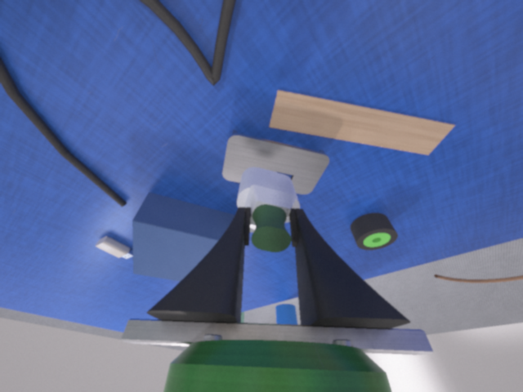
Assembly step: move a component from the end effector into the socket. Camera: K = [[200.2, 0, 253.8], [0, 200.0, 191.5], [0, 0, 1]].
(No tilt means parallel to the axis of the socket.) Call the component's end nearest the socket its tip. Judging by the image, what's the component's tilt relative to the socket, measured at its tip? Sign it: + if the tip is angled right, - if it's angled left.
-2°

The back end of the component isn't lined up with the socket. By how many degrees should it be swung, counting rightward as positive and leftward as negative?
-2°
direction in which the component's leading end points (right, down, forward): [0.02, -0.49, 0.87]
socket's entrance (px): (283, 177)

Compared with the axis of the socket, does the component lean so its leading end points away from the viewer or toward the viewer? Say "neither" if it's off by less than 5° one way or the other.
away

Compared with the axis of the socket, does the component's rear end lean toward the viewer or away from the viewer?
toward
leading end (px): (266, 174)

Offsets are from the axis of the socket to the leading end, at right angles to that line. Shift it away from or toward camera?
Away

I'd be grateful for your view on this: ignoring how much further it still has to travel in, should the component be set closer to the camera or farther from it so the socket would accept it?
farther

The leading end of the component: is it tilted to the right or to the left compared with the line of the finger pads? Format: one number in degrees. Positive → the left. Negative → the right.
1
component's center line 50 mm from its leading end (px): (269, 216)

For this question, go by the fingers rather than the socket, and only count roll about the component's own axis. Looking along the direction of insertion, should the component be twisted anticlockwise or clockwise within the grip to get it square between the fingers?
anticlockwise

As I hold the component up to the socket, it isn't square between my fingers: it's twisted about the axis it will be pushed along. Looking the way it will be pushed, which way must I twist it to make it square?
Counterclockwise
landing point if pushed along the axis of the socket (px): (265, 162)
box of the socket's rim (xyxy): [273, 171, 293, 183]
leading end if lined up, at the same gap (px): (285, 189)
